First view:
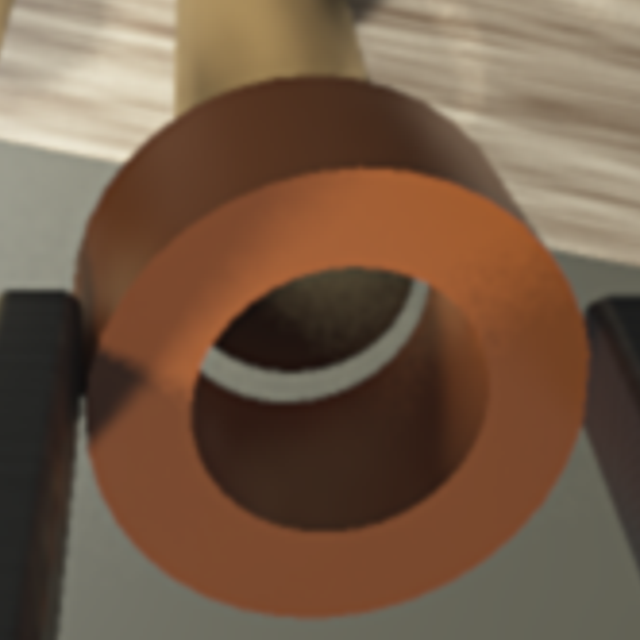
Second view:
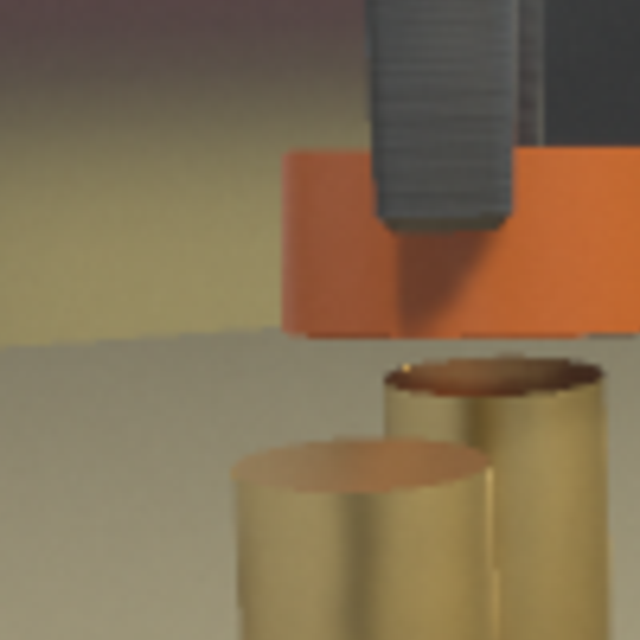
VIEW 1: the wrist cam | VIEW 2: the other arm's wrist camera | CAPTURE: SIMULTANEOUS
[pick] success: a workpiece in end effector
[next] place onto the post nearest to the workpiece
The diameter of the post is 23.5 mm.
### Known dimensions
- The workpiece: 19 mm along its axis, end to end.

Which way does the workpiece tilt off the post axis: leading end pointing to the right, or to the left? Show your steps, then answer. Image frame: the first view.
Leading end at (298, 283)
10 mm back along its center line: (320, 342)
If it were straight, that would be at (306, 342)
The difference has a component of 13.6 px to the right
At about 11.52 px/mm, that's 13.6 / 11.52 = 1.2 mm
Its back end leans asin(1.2 / 10) = 7° that way, so its leading end points to the left
Final answer: Left

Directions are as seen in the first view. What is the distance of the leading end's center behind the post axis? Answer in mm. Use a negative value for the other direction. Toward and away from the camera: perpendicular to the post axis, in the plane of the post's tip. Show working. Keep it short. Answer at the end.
The first view: leading end at (298, 283), post at (293, 266)
The second view: leading end at (483, 330), post at (494, 376)
Let g be the gap along the axis, d the offset away from the first view's camera, and s the offset to the right in the first view
s ≈ 0.3 mm
In the first view it looks 1.6 mm out along the axis: 0.5 g + 0.87 d = 1.6
In the second view it looks 4.8 mm out along the axis: 0.98 g + 0.01 d + 0.18 s = 4.8
Solving: g = 4.9 mm, d = -0.9 mm
Final answer: -0.9

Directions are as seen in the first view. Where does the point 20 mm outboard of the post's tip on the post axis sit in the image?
(309, 386)

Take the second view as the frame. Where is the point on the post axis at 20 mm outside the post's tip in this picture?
(488, 187)

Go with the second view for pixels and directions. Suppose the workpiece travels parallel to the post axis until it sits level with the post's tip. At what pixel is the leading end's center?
(484, 376)

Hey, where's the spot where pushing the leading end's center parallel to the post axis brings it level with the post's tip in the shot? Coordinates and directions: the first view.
(295, 257)

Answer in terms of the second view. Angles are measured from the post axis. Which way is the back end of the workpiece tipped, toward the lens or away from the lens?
Away from the lens
